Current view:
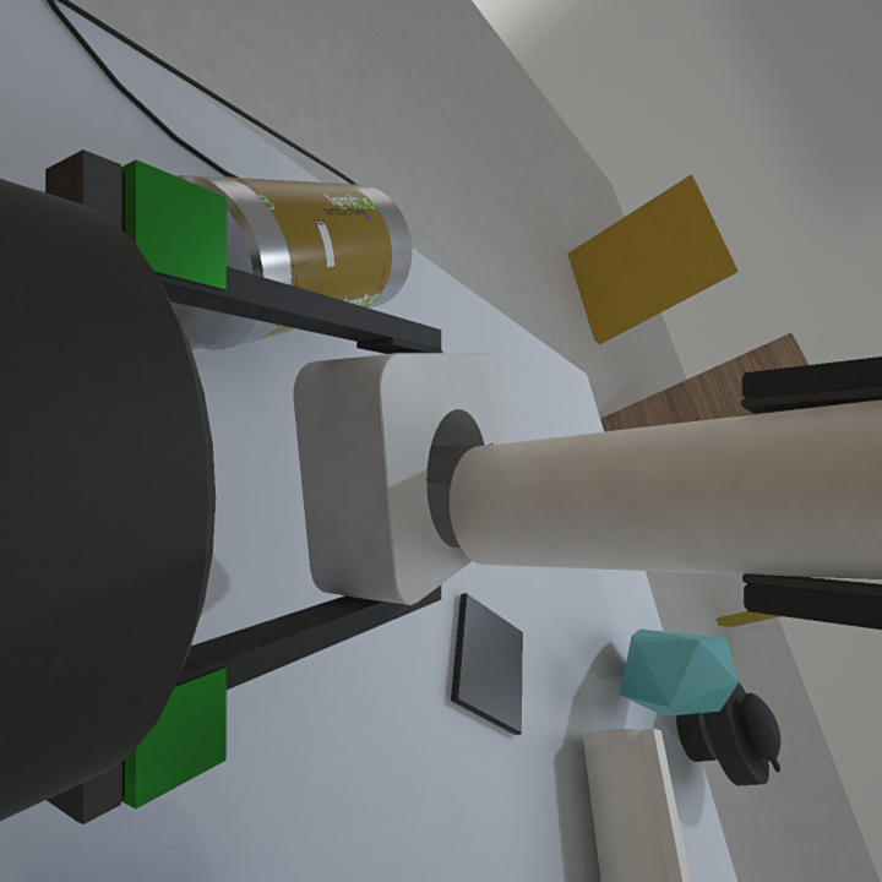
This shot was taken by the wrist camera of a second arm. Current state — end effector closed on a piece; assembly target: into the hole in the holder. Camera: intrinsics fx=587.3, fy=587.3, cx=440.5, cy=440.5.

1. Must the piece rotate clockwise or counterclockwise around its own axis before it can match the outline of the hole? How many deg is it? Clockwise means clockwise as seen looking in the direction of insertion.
Clockwise, 1°

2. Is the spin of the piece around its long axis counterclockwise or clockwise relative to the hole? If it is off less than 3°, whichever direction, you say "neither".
neither

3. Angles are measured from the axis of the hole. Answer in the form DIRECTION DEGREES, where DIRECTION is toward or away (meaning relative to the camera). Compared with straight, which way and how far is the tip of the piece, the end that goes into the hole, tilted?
away 11

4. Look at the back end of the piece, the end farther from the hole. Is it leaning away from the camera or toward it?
Toward it

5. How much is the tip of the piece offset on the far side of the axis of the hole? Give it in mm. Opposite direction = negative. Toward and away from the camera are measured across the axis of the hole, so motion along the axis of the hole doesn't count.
+8.6

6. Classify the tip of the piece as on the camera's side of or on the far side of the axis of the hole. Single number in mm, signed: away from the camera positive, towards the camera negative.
+8.6

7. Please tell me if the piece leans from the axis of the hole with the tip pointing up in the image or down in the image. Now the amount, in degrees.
Down, 4°

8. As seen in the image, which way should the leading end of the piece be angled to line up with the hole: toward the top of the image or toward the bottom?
top

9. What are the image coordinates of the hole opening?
[460, 477]

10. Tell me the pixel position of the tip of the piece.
[485, 504]

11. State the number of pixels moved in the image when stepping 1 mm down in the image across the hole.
4.1

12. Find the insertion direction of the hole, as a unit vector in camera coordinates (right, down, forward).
[-0.88, 0.01, 0.47]

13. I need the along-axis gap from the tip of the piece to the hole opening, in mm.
3.1 mm

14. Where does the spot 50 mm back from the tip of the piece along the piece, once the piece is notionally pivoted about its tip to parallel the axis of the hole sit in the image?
[698, 514]

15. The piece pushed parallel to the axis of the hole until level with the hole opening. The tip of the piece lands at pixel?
[474, 504]
